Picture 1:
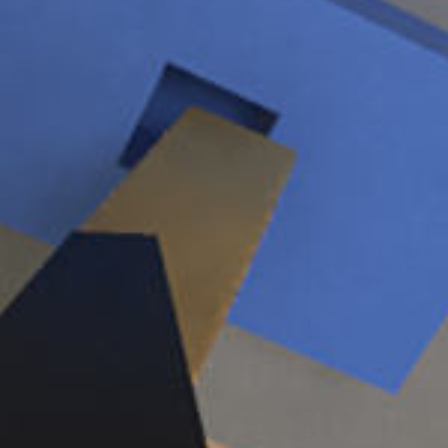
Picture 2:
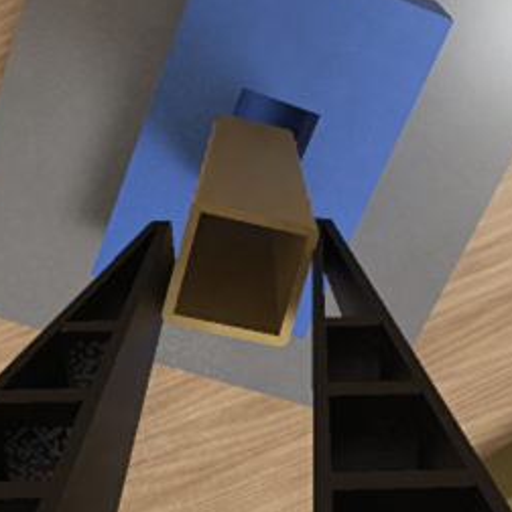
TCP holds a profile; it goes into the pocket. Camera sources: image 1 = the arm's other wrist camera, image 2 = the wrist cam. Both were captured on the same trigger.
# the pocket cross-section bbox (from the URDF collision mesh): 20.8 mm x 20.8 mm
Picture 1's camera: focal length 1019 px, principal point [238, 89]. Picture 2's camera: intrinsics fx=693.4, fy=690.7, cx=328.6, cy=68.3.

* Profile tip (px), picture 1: [222, 179]
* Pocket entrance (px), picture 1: [197, 139]
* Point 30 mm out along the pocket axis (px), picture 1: [184, 222]
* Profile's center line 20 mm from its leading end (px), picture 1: [193, 225]
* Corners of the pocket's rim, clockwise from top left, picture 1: [167, 61], [280, 114], [226, 214], [116, 164]
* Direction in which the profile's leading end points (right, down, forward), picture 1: [0.21, -0.27, 0.94]
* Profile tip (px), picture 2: [245, 159]
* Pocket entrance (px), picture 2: [267, 136]
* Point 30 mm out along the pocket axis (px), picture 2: [262, 194]
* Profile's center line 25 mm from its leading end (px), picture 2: [244, 189]
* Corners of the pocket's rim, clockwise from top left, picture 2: [242, 86], [320, 115], [290, 184], [214, 158]
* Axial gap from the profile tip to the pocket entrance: 3.1 mm
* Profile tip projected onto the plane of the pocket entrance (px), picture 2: [246, 154]
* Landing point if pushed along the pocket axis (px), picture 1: [223, 171]
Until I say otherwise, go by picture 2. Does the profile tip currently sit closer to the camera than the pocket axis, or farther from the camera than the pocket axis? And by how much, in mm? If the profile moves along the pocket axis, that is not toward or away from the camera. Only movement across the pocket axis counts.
5.5 mm farther
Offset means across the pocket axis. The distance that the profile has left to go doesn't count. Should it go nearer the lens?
Yes
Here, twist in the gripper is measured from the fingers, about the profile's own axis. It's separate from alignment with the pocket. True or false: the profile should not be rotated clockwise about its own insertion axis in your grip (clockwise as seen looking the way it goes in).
True
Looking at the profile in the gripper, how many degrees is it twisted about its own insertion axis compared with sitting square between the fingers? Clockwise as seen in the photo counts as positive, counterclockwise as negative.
16.2°
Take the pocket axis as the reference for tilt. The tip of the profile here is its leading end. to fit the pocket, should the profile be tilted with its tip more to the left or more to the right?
right
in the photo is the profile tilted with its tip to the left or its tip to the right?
left
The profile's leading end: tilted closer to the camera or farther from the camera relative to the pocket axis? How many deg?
11.2 deg farther
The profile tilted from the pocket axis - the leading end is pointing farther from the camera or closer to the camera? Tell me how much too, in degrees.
11.2 deg farther
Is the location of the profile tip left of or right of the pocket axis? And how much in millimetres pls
4.7 mm left
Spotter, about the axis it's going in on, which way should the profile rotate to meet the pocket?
Clockwise
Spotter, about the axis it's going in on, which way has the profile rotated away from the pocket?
Counterclockwise
